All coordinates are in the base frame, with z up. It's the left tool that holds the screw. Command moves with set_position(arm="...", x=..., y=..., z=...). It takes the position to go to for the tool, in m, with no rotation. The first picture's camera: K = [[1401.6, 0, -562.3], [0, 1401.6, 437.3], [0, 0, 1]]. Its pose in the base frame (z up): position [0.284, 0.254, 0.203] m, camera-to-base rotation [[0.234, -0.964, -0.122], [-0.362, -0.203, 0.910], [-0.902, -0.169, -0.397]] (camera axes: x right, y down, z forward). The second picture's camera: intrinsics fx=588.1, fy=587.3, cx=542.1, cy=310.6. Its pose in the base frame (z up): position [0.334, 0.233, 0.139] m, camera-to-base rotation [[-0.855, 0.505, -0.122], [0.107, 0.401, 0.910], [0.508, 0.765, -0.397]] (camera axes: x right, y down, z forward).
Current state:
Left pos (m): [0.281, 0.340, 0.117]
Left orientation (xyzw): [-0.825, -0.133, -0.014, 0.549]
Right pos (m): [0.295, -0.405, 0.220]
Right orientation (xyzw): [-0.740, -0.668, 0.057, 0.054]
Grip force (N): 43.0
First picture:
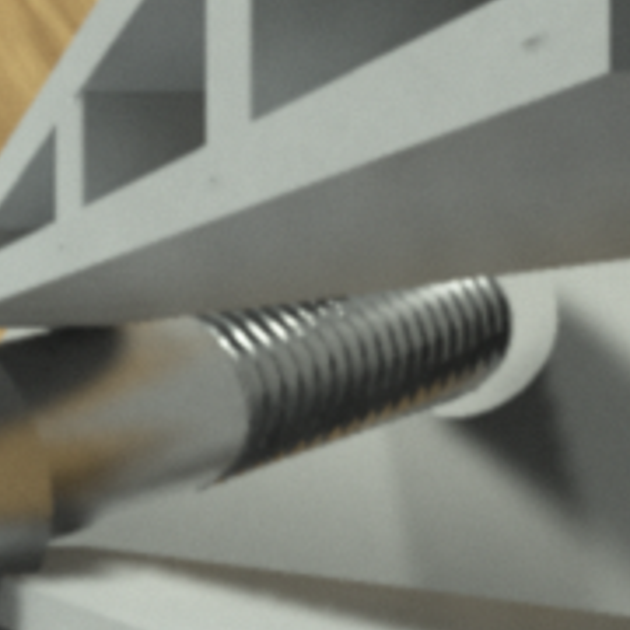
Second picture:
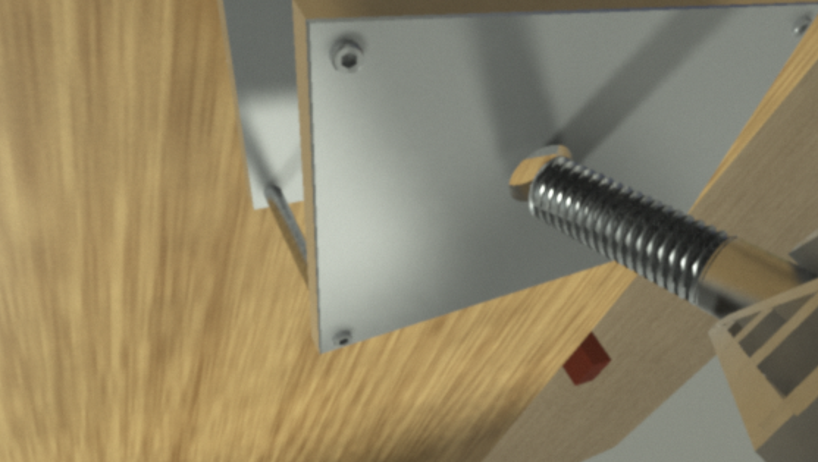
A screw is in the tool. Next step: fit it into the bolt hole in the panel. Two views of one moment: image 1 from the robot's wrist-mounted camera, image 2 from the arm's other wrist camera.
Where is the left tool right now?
[0.281, 0.340, 0.117]
